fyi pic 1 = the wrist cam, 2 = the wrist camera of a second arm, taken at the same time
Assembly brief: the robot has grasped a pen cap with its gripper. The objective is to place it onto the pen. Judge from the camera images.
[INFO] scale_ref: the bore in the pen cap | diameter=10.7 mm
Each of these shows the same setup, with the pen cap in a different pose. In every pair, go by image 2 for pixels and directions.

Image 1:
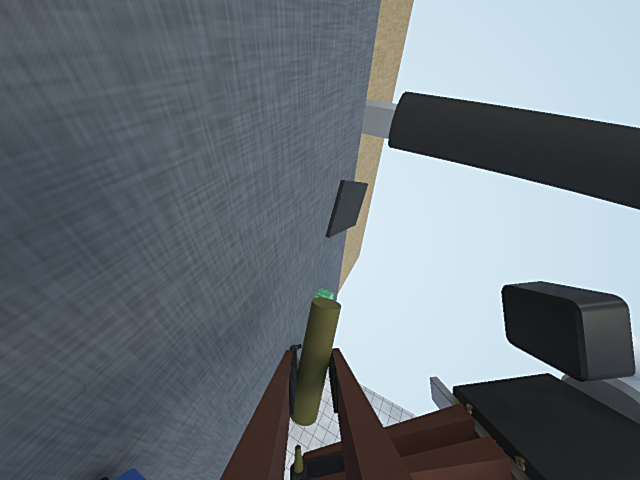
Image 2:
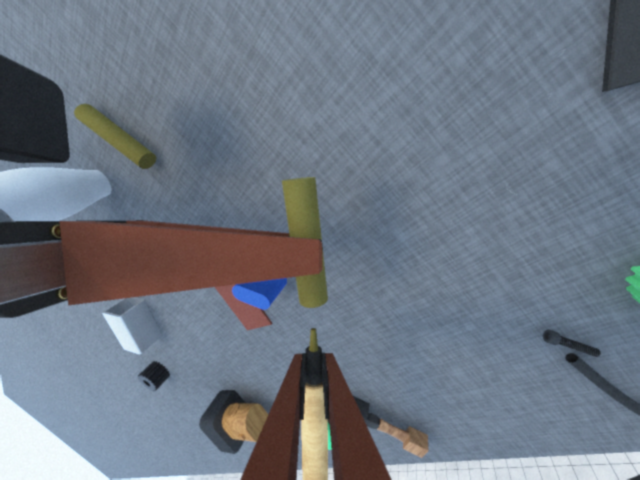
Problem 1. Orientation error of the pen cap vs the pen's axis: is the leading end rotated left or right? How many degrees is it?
Right, 6 degrees
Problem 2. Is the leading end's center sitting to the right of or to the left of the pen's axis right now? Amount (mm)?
Right, 0.3 mm
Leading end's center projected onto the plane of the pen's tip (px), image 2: (314, 331)
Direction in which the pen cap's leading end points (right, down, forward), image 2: [0.10, 0.95, 0.30]
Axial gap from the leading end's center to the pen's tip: 16.0 mm

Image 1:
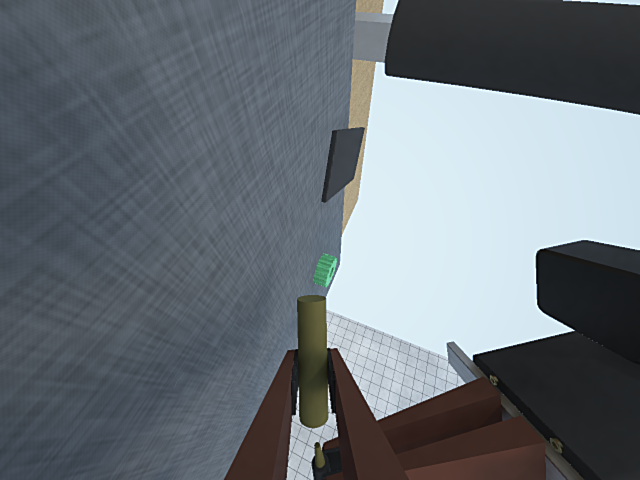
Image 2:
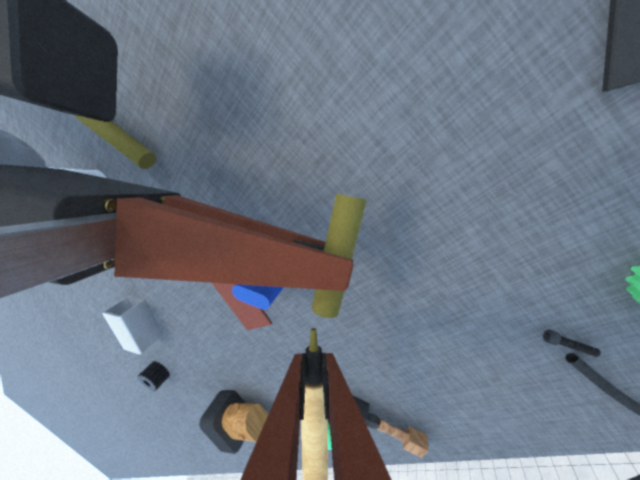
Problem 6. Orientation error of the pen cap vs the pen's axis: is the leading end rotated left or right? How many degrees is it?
Left, 12 degrees
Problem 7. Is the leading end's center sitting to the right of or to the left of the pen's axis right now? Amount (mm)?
Right, 5.8 mm
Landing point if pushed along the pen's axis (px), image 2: (325, 328)
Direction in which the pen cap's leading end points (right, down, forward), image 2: [-0.20, 0.96, 0.20]
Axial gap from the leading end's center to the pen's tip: 9.4 mm
